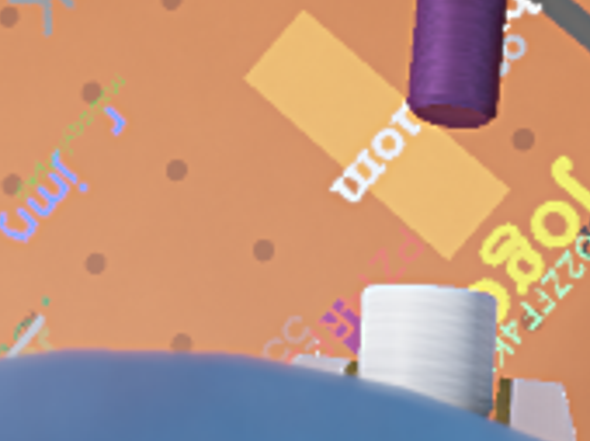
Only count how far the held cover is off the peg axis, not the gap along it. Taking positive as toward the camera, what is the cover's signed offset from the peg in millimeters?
-8.7 mm

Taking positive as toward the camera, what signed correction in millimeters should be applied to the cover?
+8.7 mm

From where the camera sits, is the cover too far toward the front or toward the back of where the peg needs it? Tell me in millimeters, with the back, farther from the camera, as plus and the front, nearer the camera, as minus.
+8.7 mm

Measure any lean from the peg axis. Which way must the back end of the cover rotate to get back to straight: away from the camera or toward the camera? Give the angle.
Toward the camera, 3°
